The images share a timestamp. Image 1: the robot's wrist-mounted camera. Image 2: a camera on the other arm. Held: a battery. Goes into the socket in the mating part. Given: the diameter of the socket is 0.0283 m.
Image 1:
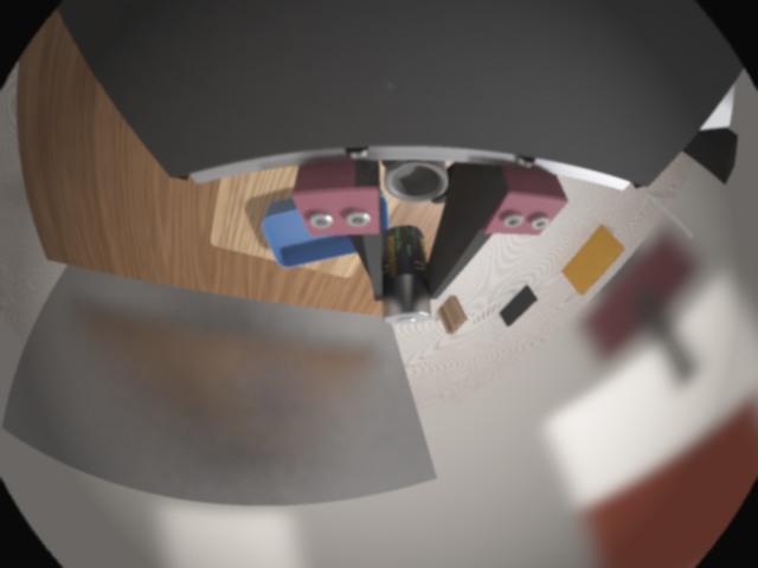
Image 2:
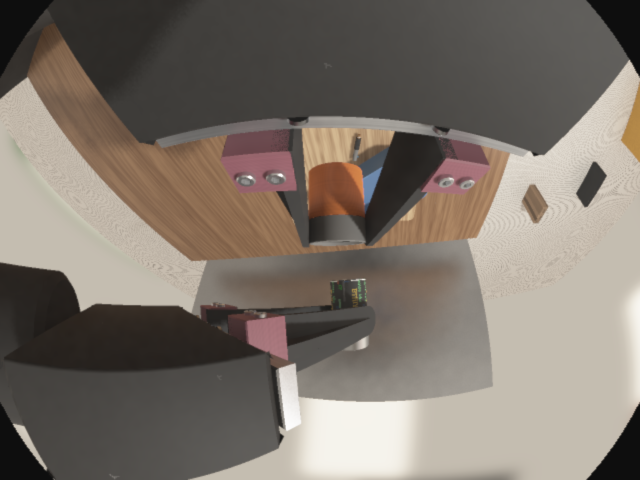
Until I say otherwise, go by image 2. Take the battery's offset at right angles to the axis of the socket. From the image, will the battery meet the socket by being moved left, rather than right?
Yes
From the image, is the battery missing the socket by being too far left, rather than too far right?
No
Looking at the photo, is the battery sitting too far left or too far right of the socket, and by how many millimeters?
Too far right, 6.3 mm
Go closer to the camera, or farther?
Closer.
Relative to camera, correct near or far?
Near
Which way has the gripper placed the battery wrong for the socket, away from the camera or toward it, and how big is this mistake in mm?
Away from the camera, 18.5 mm.
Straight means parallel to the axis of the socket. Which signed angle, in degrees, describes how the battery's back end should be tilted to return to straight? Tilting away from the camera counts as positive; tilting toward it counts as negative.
+4°
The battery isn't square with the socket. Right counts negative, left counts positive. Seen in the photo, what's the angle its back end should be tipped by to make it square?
2°
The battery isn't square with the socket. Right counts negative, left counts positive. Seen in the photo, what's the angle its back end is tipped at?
-2°
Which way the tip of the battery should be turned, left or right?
It should be turned to the right.
